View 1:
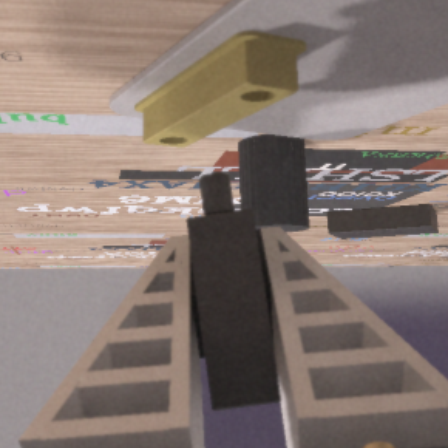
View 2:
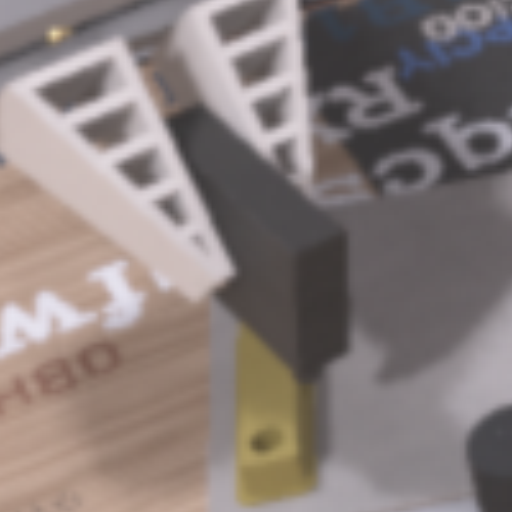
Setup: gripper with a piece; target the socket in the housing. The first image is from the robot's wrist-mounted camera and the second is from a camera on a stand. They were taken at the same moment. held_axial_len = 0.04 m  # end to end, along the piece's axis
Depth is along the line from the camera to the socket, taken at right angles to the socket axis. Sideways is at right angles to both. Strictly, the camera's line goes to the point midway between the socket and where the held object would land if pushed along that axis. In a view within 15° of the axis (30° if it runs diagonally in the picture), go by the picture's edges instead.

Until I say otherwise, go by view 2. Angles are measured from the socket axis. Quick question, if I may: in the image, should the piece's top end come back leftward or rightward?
It should come back 8° leftward.
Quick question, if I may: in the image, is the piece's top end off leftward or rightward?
It is off 8° rightward.
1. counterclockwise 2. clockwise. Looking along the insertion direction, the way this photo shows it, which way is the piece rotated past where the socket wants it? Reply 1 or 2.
1
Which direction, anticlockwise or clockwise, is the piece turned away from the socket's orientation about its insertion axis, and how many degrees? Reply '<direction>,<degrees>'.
anticlockwise,31
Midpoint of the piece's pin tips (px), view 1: (215, 184)
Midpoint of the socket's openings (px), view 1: (211, 120)
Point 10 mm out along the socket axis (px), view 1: (212, 165)
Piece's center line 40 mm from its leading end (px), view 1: (242, 376)
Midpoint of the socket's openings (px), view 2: (266, 379)
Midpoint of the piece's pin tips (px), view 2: (255, 328)
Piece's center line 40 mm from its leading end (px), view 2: (246, 176)
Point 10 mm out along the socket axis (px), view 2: (256, 343)
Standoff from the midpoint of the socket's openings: 14.1 mm
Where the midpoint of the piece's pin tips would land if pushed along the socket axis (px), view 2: (268, 378)
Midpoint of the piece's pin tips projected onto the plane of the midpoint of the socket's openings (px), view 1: (213, 121)
